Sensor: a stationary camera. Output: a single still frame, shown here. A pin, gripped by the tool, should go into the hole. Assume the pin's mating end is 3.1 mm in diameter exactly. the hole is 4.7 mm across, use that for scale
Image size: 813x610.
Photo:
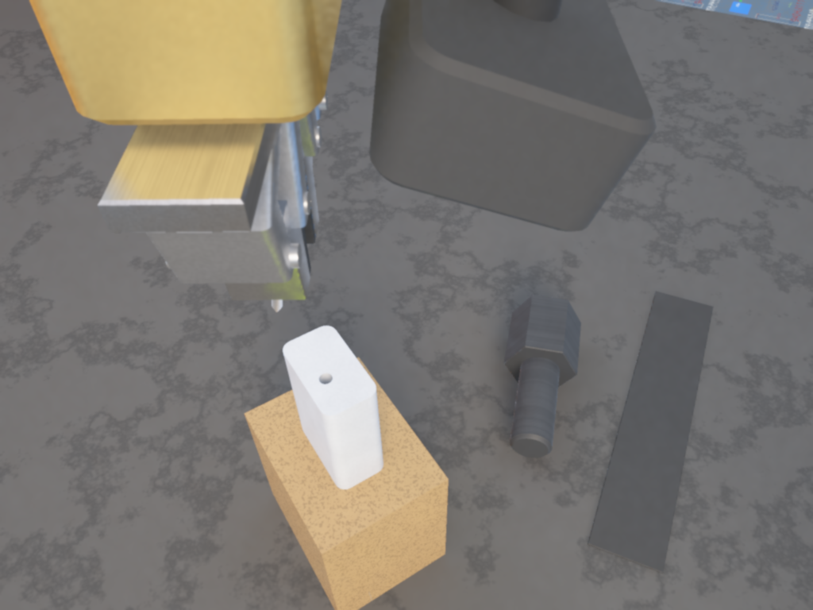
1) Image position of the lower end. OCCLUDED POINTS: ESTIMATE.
(276, 311)
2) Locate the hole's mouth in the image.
(325, 378)
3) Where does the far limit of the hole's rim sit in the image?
(324, 373)
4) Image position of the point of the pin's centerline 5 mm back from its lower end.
(277, 304)
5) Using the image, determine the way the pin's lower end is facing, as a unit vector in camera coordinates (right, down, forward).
[-0.19, 0.43, 0.89]
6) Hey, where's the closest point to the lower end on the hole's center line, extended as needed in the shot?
(309, 293)
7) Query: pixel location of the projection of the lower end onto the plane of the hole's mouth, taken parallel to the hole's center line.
(297, 396)
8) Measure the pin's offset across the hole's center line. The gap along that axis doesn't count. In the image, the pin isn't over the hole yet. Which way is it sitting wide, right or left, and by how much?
Left, 10 mm
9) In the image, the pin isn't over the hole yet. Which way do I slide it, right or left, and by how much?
Right, 10 mm
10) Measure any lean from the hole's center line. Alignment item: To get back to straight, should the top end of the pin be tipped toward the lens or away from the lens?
The top end should be tipped 19° away from the lens.
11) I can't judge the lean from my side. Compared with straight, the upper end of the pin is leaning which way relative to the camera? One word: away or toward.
toward
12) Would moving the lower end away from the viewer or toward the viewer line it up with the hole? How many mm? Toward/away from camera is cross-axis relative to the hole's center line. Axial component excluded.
4 mm away
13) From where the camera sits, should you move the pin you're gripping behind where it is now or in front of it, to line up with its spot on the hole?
Behind
